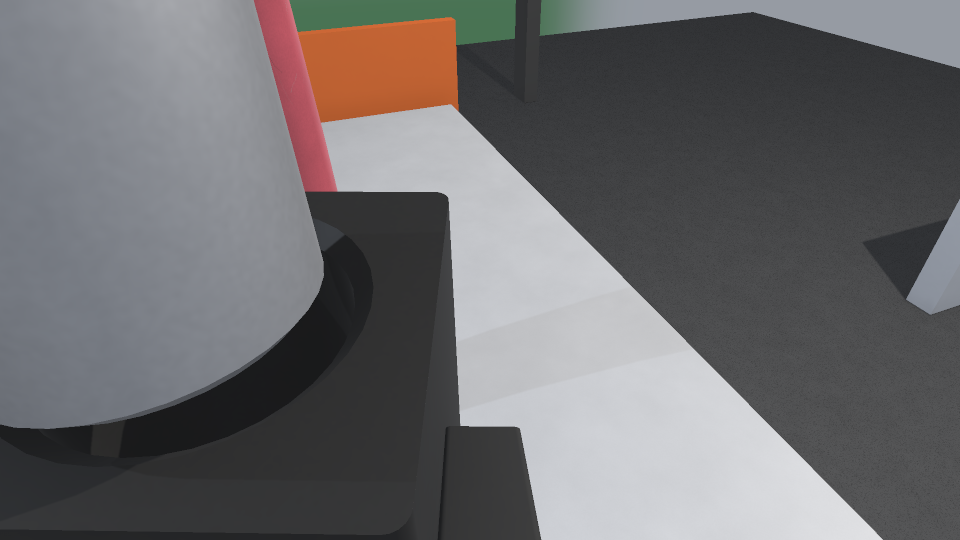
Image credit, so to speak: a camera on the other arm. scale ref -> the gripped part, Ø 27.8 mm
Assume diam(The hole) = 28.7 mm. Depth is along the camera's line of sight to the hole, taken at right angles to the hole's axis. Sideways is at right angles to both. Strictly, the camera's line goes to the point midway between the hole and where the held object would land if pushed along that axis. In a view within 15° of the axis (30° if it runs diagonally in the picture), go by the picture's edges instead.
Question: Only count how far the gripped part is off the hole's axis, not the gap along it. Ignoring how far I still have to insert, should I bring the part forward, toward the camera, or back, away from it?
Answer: I should bring it back.
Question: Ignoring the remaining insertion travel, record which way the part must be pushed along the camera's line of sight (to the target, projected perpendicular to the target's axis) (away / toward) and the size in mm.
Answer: Away, 2 mm
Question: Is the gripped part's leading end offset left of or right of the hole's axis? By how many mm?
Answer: Left, 2 mm
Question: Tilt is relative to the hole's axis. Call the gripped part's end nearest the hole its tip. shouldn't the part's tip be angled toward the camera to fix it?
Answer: no
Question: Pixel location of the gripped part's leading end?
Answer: (164, 316)
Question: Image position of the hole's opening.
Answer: (193, 306)
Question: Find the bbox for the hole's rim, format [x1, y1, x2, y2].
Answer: [8, 219, 351, 440]
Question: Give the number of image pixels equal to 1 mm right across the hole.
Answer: 12.2
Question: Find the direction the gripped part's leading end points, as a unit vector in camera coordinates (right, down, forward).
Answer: [0.08, 0.84, 0.54]
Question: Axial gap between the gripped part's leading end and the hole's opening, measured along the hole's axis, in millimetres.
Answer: 2 mm
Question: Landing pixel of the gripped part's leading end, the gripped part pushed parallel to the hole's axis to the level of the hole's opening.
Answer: (171, 329)
